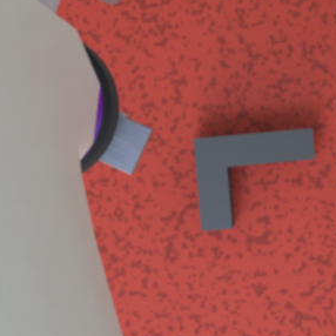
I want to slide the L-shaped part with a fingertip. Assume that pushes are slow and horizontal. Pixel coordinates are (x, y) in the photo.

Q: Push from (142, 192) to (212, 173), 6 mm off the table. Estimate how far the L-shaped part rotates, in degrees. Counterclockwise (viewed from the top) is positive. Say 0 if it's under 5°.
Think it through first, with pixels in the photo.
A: In the photo, it goes mostly right.
The center of mass is at (241, 165).
The push's line passes through the center of mass.
Pushing right, through the center of mass, slides it with almost no turn.
Answer: 0
